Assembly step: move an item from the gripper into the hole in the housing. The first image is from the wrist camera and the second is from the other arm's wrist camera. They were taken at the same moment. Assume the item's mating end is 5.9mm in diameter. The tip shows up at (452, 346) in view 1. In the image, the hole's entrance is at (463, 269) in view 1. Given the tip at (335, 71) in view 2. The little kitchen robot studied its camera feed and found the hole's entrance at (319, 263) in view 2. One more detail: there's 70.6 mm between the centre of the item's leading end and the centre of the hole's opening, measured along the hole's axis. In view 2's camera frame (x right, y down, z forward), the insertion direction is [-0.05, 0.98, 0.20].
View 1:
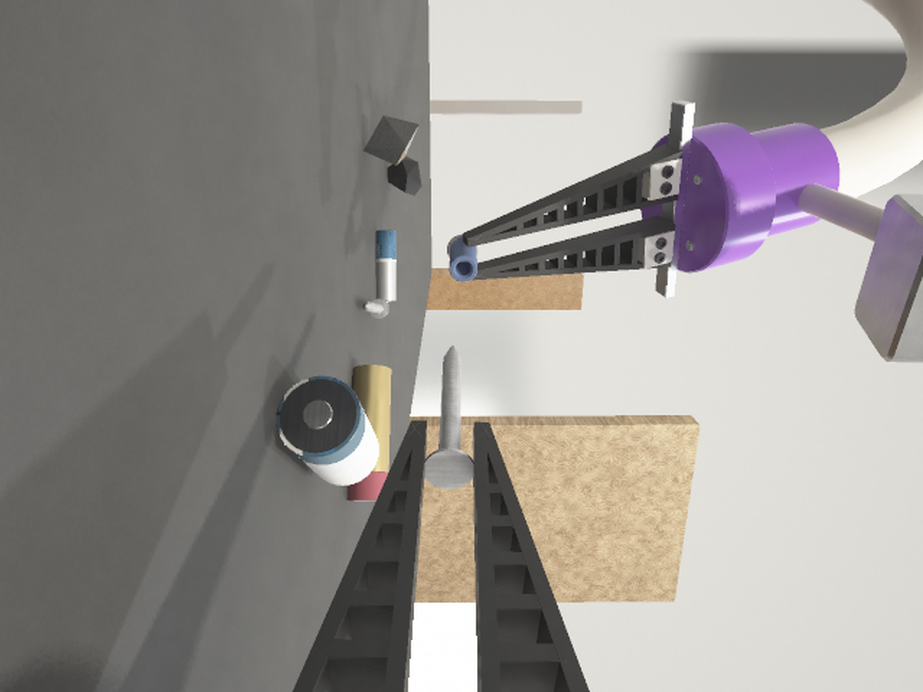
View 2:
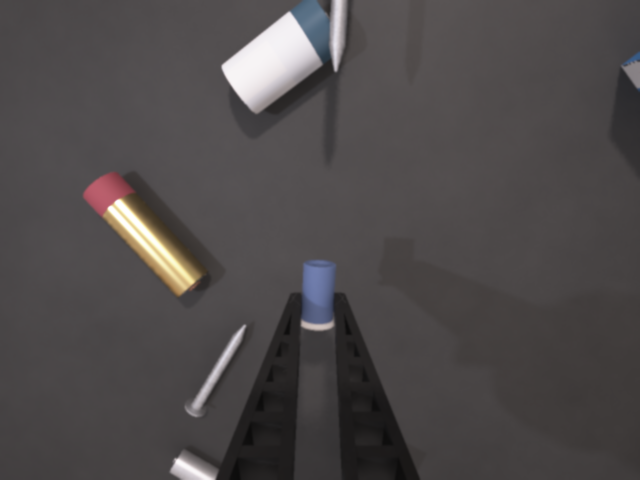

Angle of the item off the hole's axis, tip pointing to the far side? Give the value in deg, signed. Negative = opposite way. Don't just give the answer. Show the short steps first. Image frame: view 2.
Tip at (335, 71)
20 mm back along its center line: (339, 11)
If it were straight, that would be at (339, 11)
The difference has a component of 0.0 px to the far side
At about 1.01 px/mm, that's 0.0 / 1.01 = 0.0 mm
Its back end leans asin(0.0 / 20) = 0° that way
=> 0
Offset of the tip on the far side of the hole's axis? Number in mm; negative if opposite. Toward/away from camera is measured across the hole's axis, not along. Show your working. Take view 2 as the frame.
View 2: tip at (335, 71), hole at (319, 263)
View 1: tip at (452, 346), hole at (463, 269)
Let g be the gap along the axis, d the offset away from view 2's camera, and s the offset to the right in view 2
s ≈ 2.1 mm
In view 2 it looks 69.4 mm out along the axis: 0.97 g + 0.24 d = 69.4
In view 1 it looks -3.7 mm across the axis (right is positive): -1.0 d - 0.07 s = -3.7
Solving: g = 70.7 mm, d = 3.6 mm
=> +3.6
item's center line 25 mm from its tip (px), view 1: (451, 387)
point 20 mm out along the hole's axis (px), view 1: (463, 288)
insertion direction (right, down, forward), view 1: [0.01, -0.51, 0.86]
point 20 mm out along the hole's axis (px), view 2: (322, 212)
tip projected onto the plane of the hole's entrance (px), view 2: (325, 261)
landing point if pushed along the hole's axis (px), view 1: (454, 265)
